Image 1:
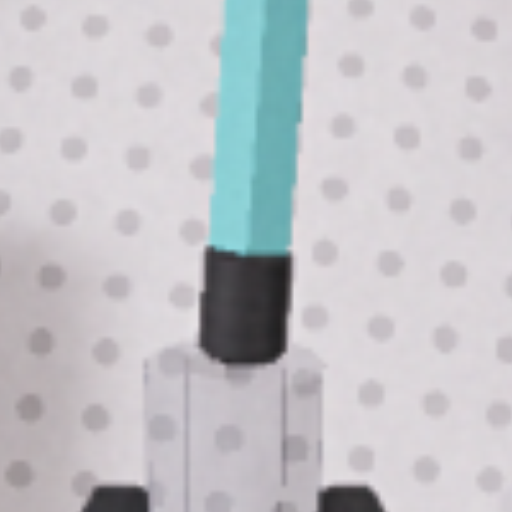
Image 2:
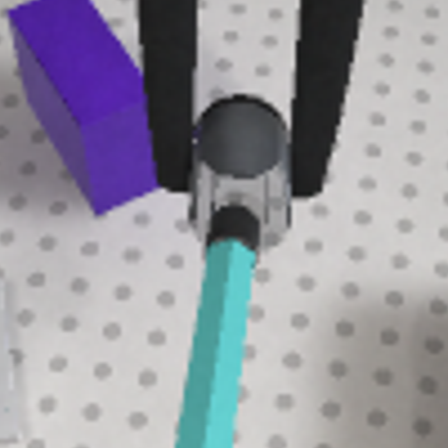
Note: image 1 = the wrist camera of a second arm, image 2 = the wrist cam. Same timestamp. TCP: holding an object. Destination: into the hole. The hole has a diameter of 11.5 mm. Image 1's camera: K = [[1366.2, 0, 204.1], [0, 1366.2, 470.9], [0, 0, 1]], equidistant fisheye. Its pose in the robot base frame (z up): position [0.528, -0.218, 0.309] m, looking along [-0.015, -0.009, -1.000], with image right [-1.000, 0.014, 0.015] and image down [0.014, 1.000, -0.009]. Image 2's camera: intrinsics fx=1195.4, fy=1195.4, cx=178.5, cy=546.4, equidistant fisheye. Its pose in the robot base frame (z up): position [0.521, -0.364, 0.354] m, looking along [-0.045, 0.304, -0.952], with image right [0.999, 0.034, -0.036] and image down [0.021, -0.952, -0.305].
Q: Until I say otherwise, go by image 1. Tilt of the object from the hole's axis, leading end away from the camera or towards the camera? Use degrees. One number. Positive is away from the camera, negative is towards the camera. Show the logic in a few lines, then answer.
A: If it were straight, the object would be seen about 72° from end-on
It's seen about 73° from end-on
Its rear end leans 73 - 72 = 1° away from the camera, so its leading end points towards the camera
So: -1

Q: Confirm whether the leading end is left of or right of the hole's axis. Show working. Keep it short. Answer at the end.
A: Leading end at (241, 355), hole at (234, 362)
Gap along the axis ≈ 0.4 mm
Pushed straight in, it lands at (241, 359)
Its miss has a component of 7.9 px right
Scale that way ≈ 8.8 px/mm
Offset = 7.9 / 8.8 = 0.9 mm
So: Right

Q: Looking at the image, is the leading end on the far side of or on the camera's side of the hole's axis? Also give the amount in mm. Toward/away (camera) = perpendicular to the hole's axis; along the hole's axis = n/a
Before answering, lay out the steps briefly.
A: Image 1: leading end at (241, 355), hole at (234, 362)
Image 2: leading end at (235, 222), hole at (240, 216)
Let g be the gap along the axis, d the offset away from image 1's camera, and s the offset to the right in image 1
s ≈ 0.9 mm
In image 1 it looks 0.8 mm out along the axis: 0.95 g + 0.31 d = 0.8
In image 2 it looks 1.3 mm out along the axis: 0.55 g + 0.83 d - 0.04 s = 1.3
Solving: g = 0.4 mm, d = 1.3 mm
So: Far side, 1.3 mm

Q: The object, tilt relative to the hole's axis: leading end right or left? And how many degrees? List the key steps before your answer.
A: Leading end at (241, 355)
30 mm back along its center line: (261, 93)
If it were straight, that would be at (242, 92)
The difference has a component of 19.1 px right
At about 9.24 px/mm, that's 19.1 / 9.24 = 2.1 mm
Its rear end leans asin(2.1 / 30) = 4° that way, so its leading end points left
So: Left, 4°

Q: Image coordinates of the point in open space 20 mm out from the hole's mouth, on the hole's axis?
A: (233, 188)

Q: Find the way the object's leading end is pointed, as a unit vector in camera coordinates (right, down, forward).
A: [-0.06, 0.92, 0.38]

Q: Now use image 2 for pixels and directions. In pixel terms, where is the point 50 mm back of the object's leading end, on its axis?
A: (211, 389)

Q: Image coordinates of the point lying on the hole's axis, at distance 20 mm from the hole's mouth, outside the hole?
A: (239, 275)

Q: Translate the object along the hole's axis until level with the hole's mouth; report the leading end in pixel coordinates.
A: (235, 221)
